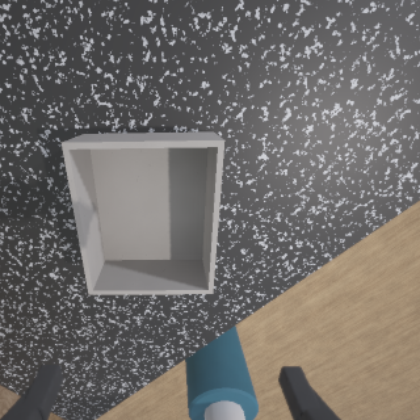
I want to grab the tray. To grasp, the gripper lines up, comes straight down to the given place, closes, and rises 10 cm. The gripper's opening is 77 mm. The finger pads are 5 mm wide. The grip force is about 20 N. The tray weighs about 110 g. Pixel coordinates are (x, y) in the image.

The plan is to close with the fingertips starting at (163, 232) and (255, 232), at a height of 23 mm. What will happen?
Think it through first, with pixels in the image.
Way in: clear.
The fingers overlap it by 32 mm from their tips.
Width at the pads: 3 mm
Once gripped, the pads press on it head-on.
Weight: about 110 g
Center of mass: (150, 212), 52 mm horizontally from the middle of where it's gripped
The pads can hold that.
Answer: It's held firmly, and lifts cleanly.
